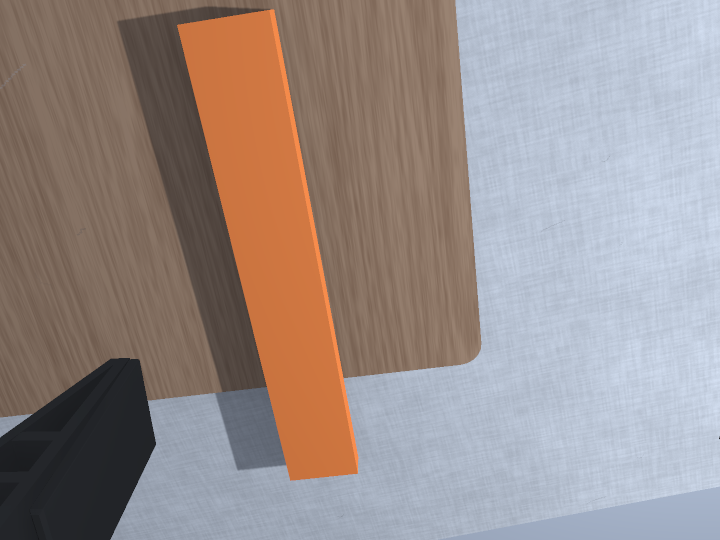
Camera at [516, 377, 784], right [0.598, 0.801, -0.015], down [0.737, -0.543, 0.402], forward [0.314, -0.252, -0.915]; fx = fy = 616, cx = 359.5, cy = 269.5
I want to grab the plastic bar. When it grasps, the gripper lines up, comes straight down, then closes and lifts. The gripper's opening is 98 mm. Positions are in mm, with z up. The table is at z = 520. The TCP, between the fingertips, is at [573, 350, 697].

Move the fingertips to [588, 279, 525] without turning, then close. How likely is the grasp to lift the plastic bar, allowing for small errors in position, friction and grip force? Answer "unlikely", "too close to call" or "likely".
likely

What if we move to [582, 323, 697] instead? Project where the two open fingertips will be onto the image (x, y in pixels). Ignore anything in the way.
[82, 504] and [612, 499]

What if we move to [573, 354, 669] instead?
[205, 314] and [676, 307]

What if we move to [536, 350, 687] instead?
[13, 218] and [603, 206]
